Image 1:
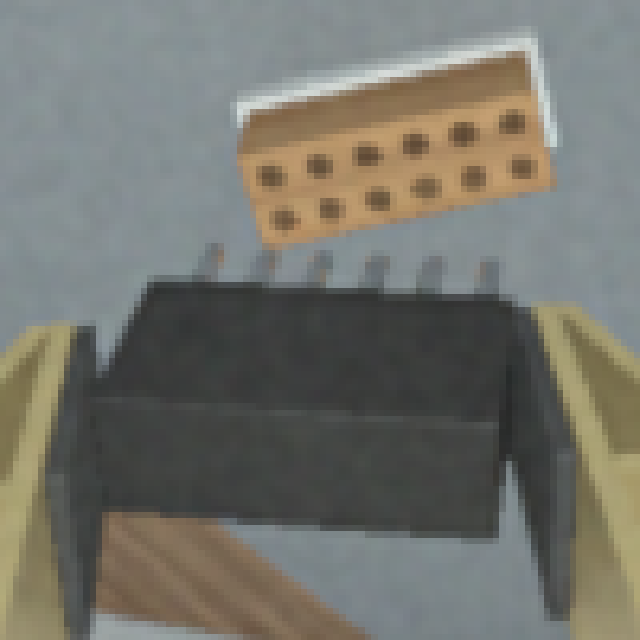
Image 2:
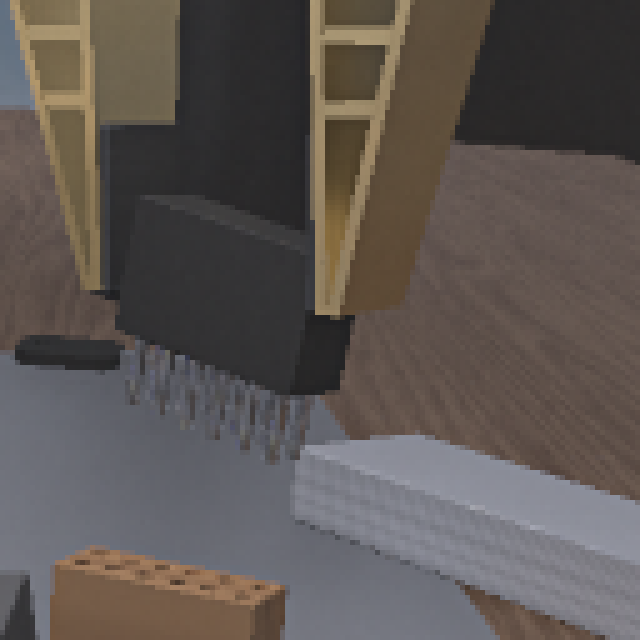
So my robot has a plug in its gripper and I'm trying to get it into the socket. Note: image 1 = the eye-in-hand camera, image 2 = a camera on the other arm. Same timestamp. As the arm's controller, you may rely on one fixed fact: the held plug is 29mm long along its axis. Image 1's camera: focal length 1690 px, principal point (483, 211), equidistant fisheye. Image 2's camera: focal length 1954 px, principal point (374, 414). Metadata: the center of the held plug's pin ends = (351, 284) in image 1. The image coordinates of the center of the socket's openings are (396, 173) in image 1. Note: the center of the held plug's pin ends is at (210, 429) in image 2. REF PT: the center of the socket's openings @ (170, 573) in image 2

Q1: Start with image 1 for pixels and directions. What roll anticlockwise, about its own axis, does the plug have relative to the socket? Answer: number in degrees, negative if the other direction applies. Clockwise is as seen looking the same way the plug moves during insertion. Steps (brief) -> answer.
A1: Across its leading end, its midline runs from (216, 277) to (490, 292)
Matched to the socket, that would run from (221, 304) to (486, 264)
So it's rolled about 13° clockwise
So: -13

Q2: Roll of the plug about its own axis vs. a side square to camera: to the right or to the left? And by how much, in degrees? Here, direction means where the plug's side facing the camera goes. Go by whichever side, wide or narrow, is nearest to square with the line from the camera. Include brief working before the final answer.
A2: Across its leading end, its midline runs from (216, 277) to (490, 292)
Square to the camera, that would run from (219, 242) to (483, 326)
So it's rolled about 17° to the left
So: Left, 17 degrees

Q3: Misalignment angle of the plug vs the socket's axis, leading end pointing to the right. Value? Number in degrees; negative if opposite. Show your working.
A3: Leading end at (351, 284)
20 mm back along its center line: (313, 405)
If it were straight, that would be at (344, 398)
The difference has a component of 31.2 px to the left
At about 12.32 px/mm, that's 31.2 / 12.32 = 2.5 mm
Its rear end leans asin(2.5 / 20) = 7° that way, so its leading end points to the right
So: 7

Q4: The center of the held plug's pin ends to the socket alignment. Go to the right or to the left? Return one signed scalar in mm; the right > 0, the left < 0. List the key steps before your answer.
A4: Leading end at (351, 284), socket at (396, 173)
Gap along the axis ≈ 21.4 mm
Pushed straight in, it lands at (357, 188)
Its miss has a component of 38.9 px to the left
Scale that way ≈ 9.74 px/mm
Offset = 38.9 / 9.74 = 4.0 mm
So: 4.0
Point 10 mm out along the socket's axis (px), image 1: (396, 215)
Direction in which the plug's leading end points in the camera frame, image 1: [0.09, -0.45, 0.89]
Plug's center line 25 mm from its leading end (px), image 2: (245, 255)
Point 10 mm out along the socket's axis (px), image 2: (174, 504)
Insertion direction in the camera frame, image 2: [-0.09, 0.98, 0.20]
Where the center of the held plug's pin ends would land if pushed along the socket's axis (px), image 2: (199, 577)

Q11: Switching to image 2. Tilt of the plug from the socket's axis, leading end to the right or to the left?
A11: Left

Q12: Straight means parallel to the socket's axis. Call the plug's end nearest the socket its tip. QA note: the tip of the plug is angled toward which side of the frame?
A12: Left
